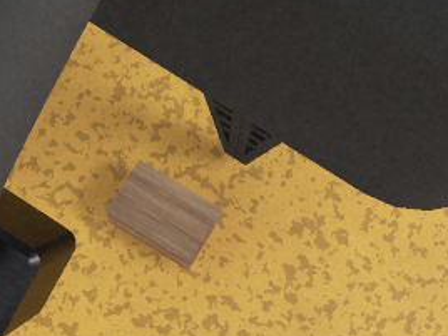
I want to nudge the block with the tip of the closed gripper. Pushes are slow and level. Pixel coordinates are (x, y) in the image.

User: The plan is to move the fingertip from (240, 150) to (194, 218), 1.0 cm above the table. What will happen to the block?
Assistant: It slides, and turns clockwise by about 15° (seen from above).
